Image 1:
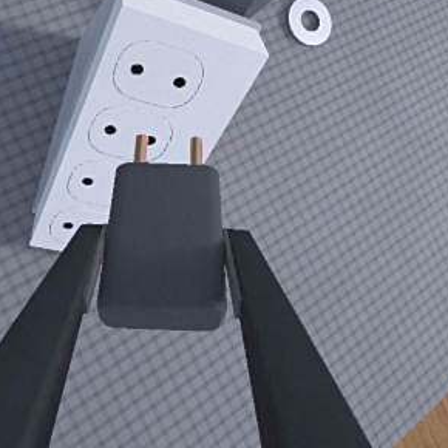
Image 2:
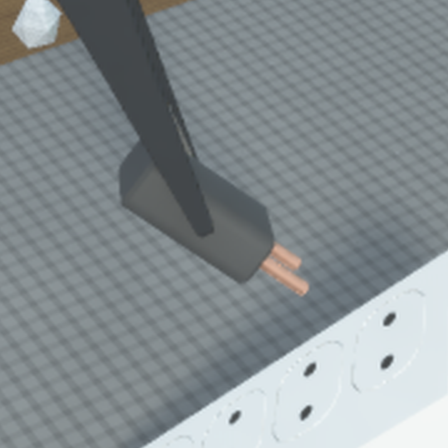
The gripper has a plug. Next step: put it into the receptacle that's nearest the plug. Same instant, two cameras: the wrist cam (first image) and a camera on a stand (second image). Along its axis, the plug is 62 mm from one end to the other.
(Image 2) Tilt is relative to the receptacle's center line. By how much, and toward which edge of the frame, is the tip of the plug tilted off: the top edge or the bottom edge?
6° toward the top edge
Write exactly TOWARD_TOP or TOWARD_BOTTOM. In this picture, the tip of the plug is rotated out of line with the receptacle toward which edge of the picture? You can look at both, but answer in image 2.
TOWARD_TOP
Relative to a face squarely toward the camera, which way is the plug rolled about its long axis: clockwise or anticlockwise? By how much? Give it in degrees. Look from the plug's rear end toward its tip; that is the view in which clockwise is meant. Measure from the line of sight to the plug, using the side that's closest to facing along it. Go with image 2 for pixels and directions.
clockwise, 15°
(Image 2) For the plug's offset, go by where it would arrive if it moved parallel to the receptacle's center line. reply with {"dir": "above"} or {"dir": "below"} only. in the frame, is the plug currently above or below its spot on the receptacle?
{"dir": "below"}
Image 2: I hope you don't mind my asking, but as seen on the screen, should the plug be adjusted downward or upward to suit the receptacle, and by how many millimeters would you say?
Upward, 2.6 mm
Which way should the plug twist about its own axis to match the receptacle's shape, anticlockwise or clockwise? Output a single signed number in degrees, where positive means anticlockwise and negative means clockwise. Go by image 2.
-21
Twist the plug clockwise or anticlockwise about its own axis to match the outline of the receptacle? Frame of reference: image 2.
clockwise
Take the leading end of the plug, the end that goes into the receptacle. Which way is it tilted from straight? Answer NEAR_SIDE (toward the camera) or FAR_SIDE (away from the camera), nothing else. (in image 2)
NEAR_SIDE
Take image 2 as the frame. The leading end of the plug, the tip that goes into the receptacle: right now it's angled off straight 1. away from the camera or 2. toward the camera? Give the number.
2
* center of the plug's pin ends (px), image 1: (168, 138)
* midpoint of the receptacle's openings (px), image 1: (158, 76)
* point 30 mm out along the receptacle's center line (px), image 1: (163, 121)
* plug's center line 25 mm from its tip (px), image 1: (166, 198)
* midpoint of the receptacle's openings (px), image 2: (388, 340)
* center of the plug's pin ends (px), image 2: (301, 277)
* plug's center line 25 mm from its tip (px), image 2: (234, 232)
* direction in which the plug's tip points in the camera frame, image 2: [0.80, 0.56, 0.23]
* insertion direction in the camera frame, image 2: [0.70, 0.63, 0.35]
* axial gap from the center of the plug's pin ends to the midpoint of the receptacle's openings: 36.6 mm
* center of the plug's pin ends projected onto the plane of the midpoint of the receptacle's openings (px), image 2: (384, 347)
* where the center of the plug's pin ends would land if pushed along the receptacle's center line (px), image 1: (162, 80)
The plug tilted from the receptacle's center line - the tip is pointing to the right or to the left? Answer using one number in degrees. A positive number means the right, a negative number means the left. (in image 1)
+7
